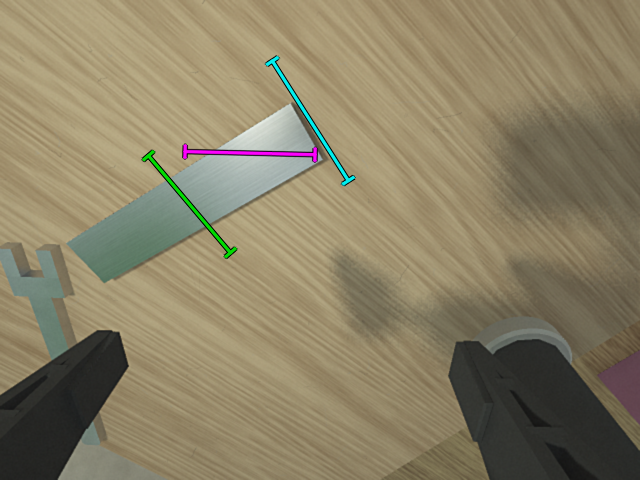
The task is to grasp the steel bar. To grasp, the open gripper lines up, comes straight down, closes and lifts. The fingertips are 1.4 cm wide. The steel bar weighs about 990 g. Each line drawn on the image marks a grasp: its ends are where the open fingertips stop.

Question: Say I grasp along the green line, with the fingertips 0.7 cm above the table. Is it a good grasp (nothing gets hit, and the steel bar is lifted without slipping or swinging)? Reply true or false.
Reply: true
